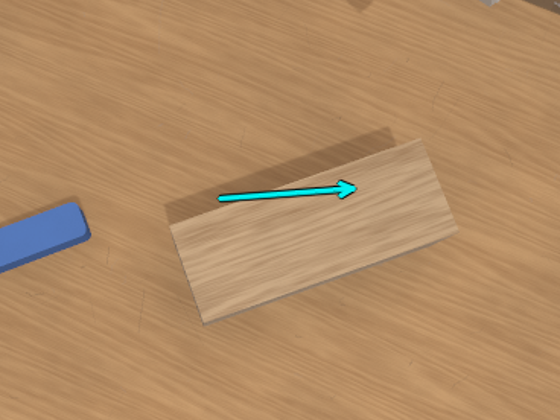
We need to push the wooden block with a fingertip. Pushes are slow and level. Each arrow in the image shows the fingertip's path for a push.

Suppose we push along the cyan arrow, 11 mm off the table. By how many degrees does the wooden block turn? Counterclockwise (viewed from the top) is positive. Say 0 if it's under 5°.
-7

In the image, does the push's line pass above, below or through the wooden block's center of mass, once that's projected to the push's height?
Above it

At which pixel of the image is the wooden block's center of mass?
(306, 236)

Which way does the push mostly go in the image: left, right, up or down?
right
